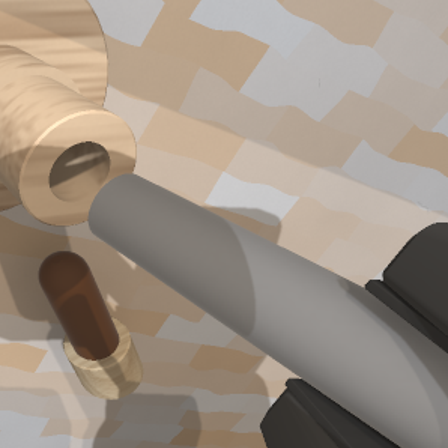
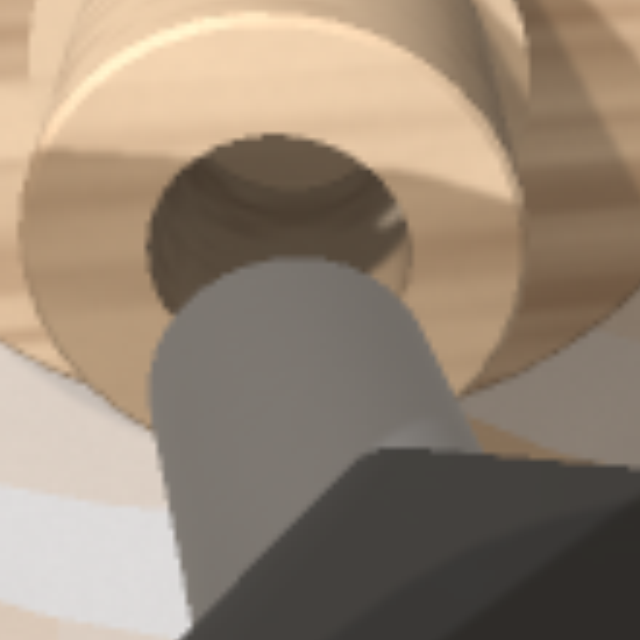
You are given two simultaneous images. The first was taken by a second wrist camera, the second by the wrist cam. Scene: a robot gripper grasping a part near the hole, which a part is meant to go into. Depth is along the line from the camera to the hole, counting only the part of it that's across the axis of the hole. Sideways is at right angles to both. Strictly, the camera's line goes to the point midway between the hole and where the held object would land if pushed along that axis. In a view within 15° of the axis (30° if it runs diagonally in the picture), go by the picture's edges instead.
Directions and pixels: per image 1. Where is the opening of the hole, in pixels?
(79, 172)

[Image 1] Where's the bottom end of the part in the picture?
(117, 207)

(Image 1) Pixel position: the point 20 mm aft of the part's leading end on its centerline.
(234, 275)

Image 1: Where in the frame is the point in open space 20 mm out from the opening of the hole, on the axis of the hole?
(153, 233)

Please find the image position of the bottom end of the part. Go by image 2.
(294, 388)

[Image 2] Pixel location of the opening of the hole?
(281, 255)

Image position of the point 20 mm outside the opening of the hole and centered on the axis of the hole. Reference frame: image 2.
(273, 491)

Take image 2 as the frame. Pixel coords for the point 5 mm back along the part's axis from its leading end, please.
(313, 443)

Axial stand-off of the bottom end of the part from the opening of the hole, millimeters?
10.9 mm

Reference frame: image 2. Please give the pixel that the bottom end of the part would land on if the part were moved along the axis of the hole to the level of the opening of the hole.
(296, 271)

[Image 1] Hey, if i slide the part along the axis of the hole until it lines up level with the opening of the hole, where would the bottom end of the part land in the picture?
(81, 176)

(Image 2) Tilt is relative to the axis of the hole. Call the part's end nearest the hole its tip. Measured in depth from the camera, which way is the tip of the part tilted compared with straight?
Away from the camera

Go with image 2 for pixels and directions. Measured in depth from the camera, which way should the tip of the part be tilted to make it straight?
Toward the camera

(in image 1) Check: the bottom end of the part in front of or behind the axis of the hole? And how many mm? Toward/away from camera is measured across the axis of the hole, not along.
0.9 mm behind
